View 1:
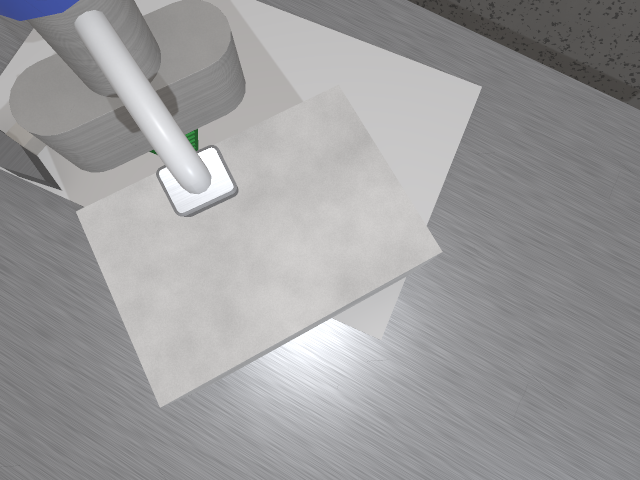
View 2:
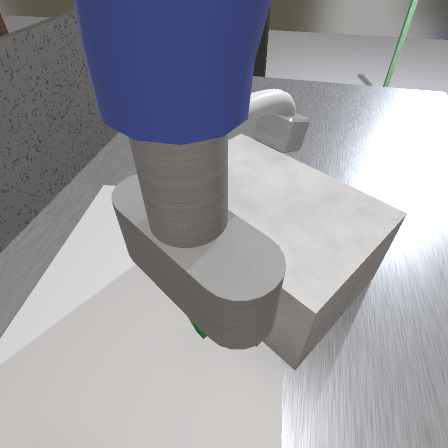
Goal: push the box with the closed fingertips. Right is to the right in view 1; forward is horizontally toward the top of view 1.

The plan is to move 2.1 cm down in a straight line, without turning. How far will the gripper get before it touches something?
About 1.3 cm
